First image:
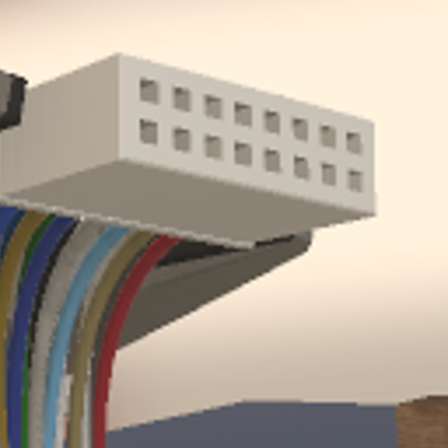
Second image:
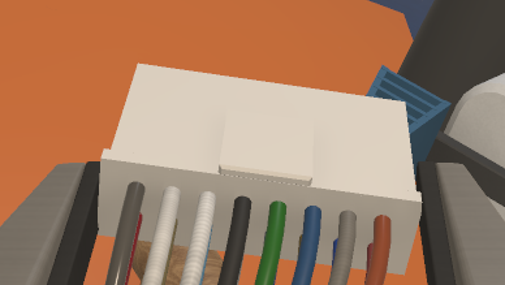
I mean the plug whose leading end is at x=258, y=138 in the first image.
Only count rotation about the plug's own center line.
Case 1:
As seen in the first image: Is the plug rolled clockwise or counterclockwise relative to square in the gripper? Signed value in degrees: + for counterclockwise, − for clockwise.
9
